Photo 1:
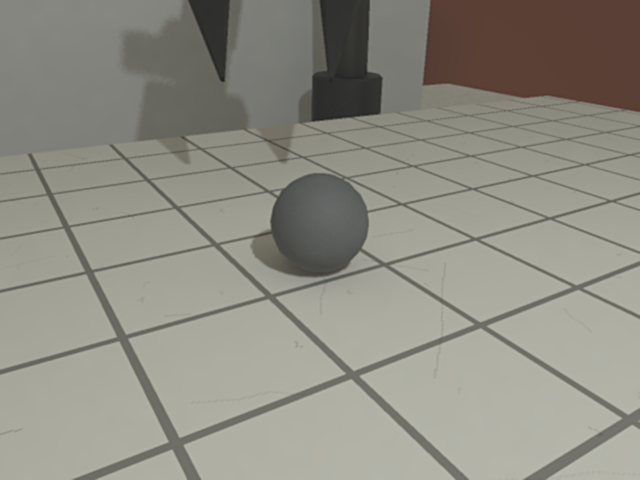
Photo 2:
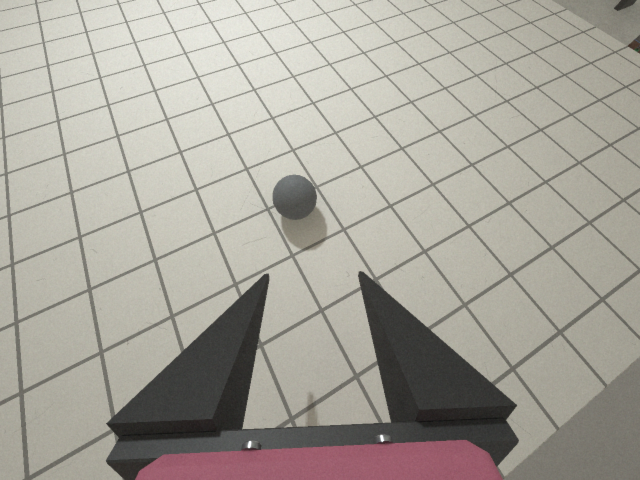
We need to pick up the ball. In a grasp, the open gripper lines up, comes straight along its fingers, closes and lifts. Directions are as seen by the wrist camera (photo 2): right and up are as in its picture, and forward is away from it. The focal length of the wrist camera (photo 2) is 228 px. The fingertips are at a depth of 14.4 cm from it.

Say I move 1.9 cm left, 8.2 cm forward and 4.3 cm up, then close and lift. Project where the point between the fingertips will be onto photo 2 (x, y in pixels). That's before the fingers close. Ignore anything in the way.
(297, 219)

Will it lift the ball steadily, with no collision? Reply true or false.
false

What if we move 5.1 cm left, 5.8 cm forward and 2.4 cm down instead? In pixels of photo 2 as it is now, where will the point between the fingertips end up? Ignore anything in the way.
(258, 291)

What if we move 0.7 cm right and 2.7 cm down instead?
(324, 317)

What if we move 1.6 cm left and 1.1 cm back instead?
(286, 277)

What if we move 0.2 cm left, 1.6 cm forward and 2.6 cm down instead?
(311, 308)

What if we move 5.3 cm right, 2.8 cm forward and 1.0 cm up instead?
(384, 255)

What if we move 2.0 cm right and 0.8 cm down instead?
(345, 288)

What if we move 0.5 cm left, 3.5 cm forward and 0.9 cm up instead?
(308, 256)

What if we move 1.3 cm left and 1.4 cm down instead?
(293, 297)
